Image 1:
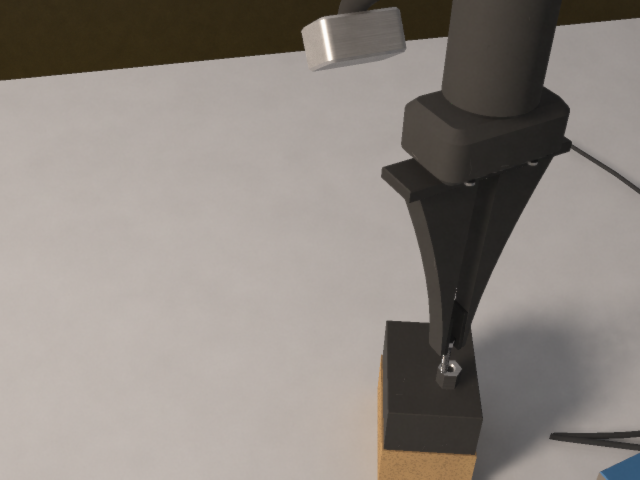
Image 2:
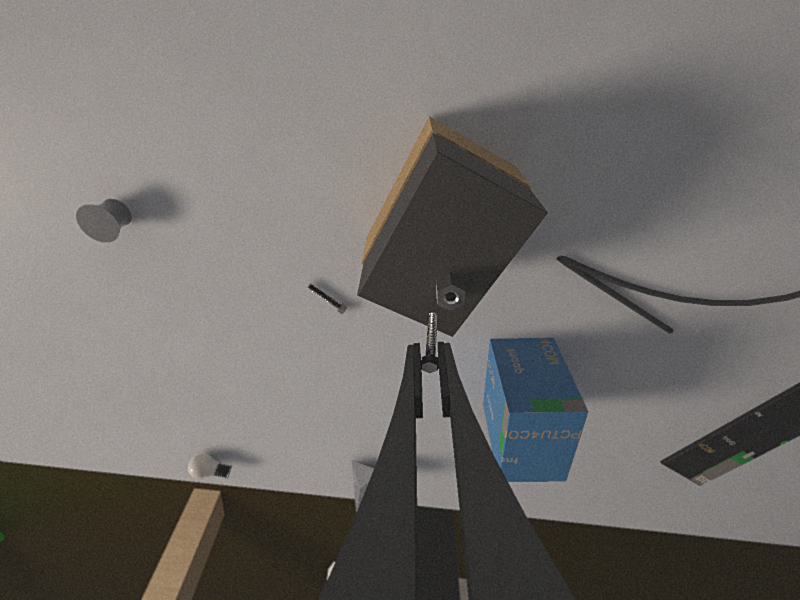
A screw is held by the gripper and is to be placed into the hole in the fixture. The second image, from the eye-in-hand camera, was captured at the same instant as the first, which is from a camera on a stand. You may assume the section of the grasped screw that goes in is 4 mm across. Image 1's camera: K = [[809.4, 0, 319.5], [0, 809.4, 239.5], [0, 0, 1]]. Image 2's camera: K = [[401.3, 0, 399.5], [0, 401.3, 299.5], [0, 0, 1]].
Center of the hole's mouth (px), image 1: [449, 368]
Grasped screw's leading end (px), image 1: [443, 370]
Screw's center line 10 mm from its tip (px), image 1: [445, 359]
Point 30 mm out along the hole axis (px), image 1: [456, 329]
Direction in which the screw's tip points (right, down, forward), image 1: [0.01, 0.70, 0.72]
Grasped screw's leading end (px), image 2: [433, 315]
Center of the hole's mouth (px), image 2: [451, 298]
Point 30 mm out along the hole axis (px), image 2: [458, 343]
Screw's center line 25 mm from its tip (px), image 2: [430, 359]
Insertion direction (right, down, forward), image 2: [0.02, -0.55, 0.83]
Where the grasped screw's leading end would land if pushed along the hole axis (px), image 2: [432, 307]
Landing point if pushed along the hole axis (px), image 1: [442, 378]
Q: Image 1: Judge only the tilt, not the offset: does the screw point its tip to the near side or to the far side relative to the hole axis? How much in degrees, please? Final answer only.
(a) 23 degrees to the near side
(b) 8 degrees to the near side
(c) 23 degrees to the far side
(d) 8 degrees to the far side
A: d
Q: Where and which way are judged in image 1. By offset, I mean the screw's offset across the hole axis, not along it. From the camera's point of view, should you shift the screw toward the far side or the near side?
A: The far side
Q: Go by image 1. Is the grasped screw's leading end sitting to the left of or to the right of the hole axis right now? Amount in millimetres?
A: Left, 2.9 mm
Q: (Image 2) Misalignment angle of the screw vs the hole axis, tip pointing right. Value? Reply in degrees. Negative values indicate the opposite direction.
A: 6
